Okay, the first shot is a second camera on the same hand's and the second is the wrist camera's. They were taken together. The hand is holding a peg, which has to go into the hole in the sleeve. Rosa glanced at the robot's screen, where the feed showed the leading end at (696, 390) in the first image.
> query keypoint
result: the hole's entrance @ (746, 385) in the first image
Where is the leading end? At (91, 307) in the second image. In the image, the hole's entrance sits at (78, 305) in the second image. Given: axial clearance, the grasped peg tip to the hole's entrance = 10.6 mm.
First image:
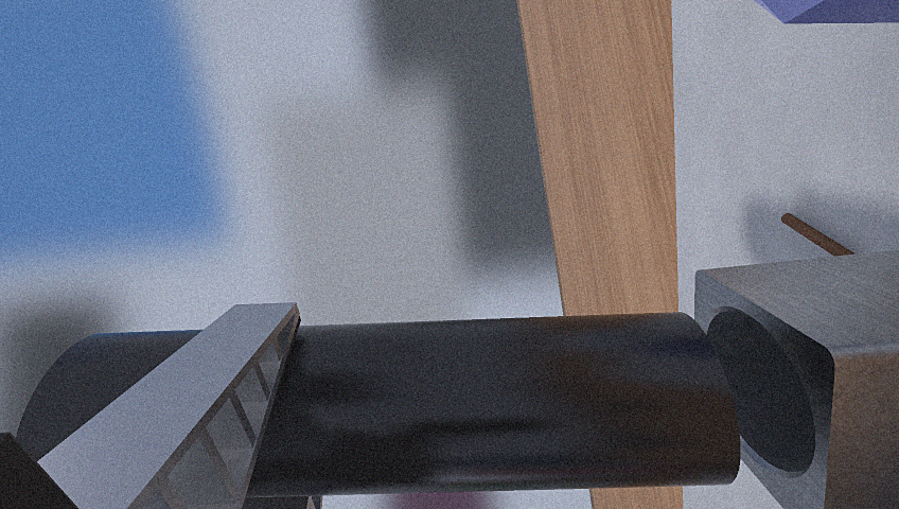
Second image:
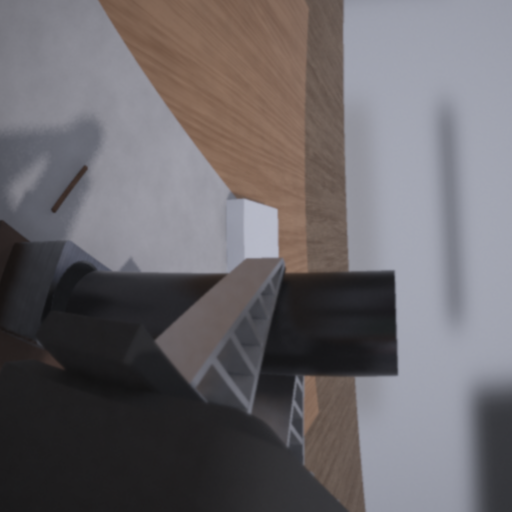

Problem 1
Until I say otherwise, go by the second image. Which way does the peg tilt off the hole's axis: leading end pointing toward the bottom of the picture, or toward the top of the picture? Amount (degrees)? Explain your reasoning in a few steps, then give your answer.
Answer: Leading end at (91, 307)
50 mm back along its center line: (175, 316)
If it were straight, that would be at (171, 317)
The difference has a component of 1.6 px toward the top of the picture
At about 2.68 px/mm, that's 1.6 / 2.68 = 0.6 mm
Its tail end leans asin(0.6 / 50) = 1° that way, so its leading end points toward the bottom of the picture
So: 1 degree down
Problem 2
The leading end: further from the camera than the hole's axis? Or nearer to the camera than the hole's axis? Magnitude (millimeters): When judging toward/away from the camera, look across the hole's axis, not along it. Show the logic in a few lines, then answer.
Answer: The second image: leading end at (91, 307), hole at (78, 305)
The first image: leading end at (696, 390), hole at (746, 385)
Let g be the gap along the axis, d the offset away from the second image's camera, and s the offset downward in the second image
s ≈ 0.3 mm
In the second image it looks 6.1 mm out along the axis: 0.59 g + 0.81 d = 6.1
In the first image it looks 9.4 mm out along the axis: 0.9 g - 0.12 d - 0.42 s = 9.4
Solving: g = 10.6 mm, d = -0.2 mm
So: 0.2 mm nearer
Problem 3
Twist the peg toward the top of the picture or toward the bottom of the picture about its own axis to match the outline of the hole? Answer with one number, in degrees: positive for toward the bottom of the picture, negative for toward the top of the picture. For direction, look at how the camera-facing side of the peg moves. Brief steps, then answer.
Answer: Across its leading end, its midline runs from (71, 341) to (110, 278)
Matched to the hole, that would run from (82, 349) to (101, 268)
So it's rolled about 22° toward the top of the picture
So: 22
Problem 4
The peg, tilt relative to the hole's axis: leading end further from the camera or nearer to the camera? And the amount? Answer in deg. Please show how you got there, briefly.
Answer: If it were straight, the peg would be seen about 38° from end-on
It's seen about 41° from end-on
Its tail end leans 41 - 38 = 3° further from the camera, so its leading end points nearer to the camera
So: 3 degrees nearer
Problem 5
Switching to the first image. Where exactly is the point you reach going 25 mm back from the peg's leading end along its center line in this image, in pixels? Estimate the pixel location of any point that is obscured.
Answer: (576, 394)
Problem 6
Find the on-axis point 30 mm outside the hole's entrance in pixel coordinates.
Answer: (603, 399)
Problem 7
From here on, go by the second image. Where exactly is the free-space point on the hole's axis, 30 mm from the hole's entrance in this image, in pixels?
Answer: (118, 310)
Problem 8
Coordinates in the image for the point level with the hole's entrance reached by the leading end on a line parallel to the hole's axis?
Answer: (78, 305)
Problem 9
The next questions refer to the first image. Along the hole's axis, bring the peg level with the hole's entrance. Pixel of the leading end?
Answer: (747, 385)
